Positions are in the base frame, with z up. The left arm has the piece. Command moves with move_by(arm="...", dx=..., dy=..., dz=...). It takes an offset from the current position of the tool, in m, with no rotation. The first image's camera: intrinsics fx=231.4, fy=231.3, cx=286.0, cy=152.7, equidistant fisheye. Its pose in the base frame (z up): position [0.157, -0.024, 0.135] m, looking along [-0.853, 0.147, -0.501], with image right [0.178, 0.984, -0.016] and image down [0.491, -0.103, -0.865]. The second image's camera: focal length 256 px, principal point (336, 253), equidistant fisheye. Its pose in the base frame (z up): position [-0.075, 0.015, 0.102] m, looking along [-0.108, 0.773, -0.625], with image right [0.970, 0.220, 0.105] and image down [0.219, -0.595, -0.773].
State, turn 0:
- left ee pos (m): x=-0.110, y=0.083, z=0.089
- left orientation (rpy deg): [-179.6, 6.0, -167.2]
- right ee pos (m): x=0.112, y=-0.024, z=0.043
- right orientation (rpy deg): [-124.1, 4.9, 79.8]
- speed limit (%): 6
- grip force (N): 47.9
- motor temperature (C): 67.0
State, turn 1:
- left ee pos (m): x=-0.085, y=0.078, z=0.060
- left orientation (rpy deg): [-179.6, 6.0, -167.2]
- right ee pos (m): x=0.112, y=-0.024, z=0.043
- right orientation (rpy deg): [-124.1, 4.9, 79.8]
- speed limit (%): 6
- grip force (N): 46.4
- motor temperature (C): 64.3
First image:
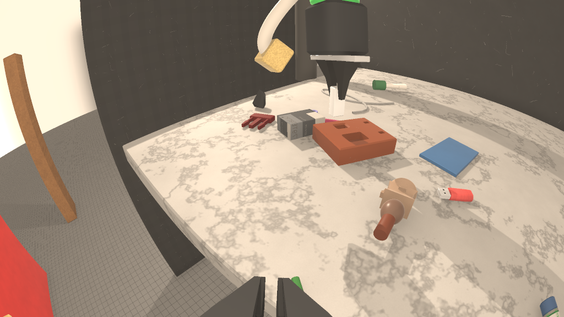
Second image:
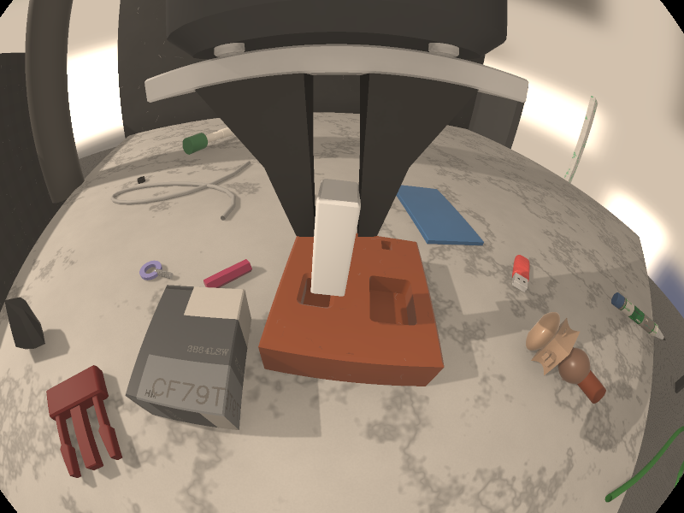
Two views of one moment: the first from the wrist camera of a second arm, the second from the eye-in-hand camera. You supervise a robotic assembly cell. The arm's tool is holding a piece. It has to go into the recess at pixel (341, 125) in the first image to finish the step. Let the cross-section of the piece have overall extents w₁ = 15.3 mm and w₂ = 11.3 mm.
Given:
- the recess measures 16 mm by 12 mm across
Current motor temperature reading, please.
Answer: 64.3 C
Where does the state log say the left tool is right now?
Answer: x=-0.085, y=0.078, z=0.060
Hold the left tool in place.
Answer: move_by(arm="left", dx=0.000, dy=0.000, dz=0.000)
